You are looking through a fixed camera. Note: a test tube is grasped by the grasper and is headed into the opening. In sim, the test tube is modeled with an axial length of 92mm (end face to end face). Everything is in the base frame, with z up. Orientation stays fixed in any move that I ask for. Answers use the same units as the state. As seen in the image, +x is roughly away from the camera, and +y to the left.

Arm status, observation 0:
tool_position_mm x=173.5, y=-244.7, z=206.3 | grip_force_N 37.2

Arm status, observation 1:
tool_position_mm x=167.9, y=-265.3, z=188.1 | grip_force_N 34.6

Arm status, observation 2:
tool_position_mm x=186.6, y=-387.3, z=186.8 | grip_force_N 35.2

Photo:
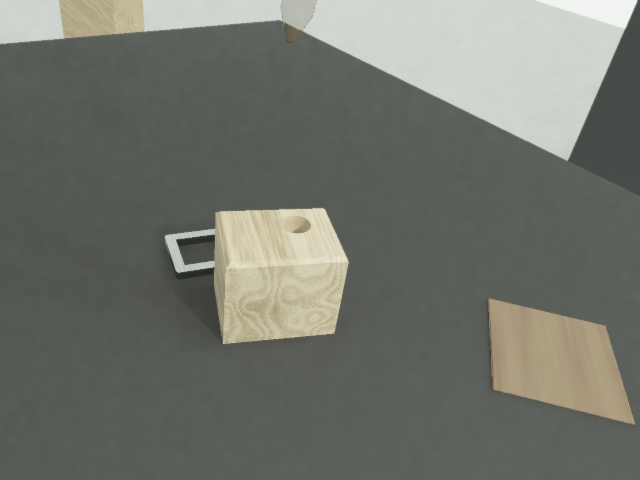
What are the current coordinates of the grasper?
x=186.6, y=-387.3, z=186.8
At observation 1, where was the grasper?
x=167.9, y=-265.3, z=188.1
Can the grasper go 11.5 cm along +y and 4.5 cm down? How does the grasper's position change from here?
x=0.0, y=115.0, z=-45.0
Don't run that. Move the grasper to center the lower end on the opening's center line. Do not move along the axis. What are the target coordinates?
x=173.0, y=-400.3, z=186.8
